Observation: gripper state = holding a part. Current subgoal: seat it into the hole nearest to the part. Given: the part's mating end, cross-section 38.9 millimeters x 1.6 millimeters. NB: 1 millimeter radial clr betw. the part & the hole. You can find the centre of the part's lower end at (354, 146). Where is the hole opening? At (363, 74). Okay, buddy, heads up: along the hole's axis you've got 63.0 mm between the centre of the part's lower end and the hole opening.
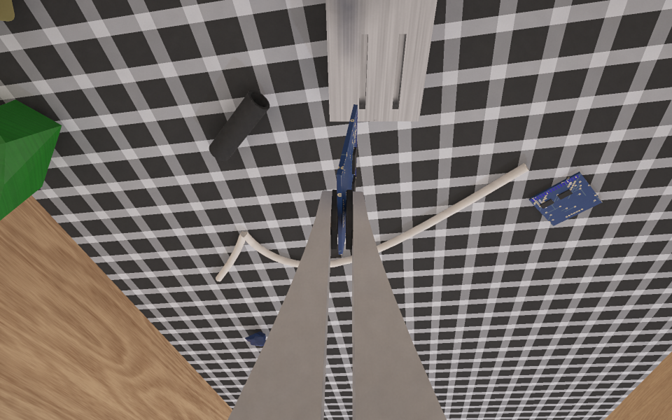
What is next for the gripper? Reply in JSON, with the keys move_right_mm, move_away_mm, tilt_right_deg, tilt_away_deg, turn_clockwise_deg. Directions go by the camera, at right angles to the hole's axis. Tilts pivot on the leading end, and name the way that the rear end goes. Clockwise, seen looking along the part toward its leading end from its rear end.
{"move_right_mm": 5.0, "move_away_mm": -0.8, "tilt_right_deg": 8, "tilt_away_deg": 0, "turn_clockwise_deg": 0}

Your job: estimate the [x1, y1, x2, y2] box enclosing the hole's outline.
[358, 34, 368, 109]

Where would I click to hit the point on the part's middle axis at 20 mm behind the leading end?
(348, 177)

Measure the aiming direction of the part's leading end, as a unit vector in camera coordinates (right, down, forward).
[0.16, -0.70, 0.69]

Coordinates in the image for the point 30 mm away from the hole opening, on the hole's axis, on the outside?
(364, 103)

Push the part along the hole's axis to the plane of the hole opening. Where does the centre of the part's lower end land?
(353, 76)
